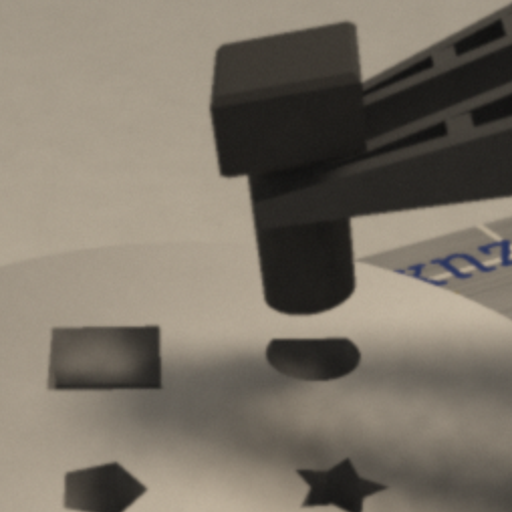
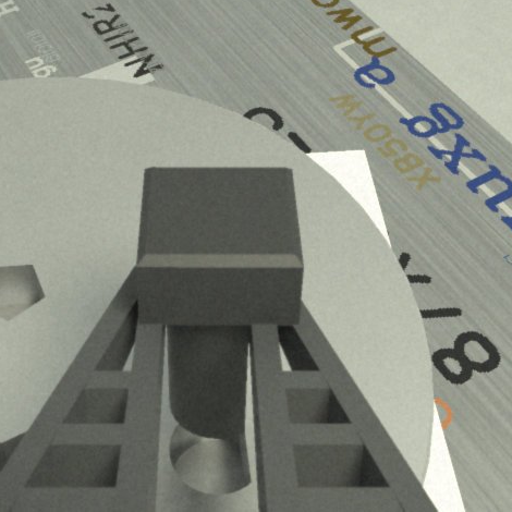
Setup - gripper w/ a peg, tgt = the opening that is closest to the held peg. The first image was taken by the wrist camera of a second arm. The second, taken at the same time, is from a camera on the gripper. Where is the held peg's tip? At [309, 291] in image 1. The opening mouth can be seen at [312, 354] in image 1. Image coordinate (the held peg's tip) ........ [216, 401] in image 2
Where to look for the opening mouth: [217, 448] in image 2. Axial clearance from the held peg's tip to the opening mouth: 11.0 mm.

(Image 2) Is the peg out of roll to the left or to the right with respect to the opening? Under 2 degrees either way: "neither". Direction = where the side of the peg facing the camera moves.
left
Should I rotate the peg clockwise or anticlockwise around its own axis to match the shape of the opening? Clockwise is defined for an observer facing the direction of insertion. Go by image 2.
anticlockwise
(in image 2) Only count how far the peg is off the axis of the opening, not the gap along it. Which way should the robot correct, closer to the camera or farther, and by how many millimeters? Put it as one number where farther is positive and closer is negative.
-2 mm
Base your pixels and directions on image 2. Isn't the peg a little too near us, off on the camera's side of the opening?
No
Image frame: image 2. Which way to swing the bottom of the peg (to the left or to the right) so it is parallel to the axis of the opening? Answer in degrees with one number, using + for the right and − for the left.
-1
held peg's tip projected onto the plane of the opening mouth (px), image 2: [215, 439]
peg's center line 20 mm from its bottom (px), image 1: [295, 163]
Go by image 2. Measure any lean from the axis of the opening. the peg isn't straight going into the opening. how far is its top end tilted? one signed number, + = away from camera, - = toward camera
+11°
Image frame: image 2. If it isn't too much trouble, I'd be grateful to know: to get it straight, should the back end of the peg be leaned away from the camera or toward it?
Toward
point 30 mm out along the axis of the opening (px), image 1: [334, 167]
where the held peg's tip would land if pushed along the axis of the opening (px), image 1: [302, 354]
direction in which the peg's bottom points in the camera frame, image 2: [0.00, 0.78, 0.62]
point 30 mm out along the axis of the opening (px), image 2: [221, 335]
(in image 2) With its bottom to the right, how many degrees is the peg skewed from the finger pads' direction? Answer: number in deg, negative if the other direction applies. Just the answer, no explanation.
0
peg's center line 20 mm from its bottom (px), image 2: [218, 297]
